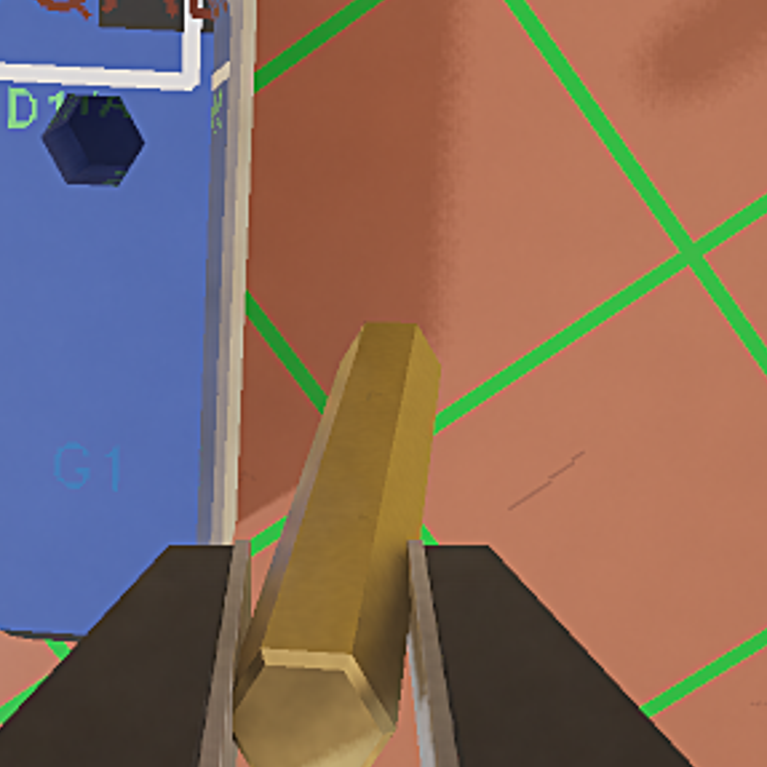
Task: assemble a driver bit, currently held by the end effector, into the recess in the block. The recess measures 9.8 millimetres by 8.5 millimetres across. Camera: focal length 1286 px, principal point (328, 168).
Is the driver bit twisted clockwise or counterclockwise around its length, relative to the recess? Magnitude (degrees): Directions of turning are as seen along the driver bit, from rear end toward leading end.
counterclockwise, 3 degrees

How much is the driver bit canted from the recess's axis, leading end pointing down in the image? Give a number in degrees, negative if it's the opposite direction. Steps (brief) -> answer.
Leading end at (391, 362)
50 mm back along its center line: (313, 692)
If it were straight, that would be at (407, 675)
The difference has a component of 21.1 px down in the image
At about 17.78 px/mm, that's 21.1 / 17.78 = 1.2 mm
Its rear end leans asin(1.2 / 50) = 1° that way, so its leading end points up in the image
Answer: -1

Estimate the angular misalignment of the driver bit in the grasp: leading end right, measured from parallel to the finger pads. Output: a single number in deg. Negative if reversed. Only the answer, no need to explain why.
7

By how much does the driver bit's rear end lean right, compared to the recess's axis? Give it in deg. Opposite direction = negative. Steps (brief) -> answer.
Leading end at (391, 362)
50 mm back along its center line: (313, 692)
If it were straight, that would be at (407, 675)
The difference has a component of 94.3 px left
At about 19.42 px/mm, that's 94.3 / 19.42 = 4.9 mm
Its rear end leans asin(4.9 / 50) = 6° that way, so its leading end points right
Answer: -6

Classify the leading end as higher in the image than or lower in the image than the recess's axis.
lower

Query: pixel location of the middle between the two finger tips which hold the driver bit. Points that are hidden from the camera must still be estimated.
(328, 585)

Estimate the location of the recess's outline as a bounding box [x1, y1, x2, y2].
[44, 94, 142, 186]

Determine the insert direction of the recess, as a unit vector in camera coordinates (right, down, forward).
[0.03, -0.17, 0.98]

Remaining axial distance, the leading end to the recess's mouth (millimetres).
Unclear when looking along the axis: roughly 4 to 17 mm. A look from the side would settle it.

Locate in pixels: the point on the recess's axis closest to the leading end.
(75, 153)

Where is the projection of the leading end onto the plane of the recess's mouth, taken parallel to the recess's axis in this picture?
(390, 337)
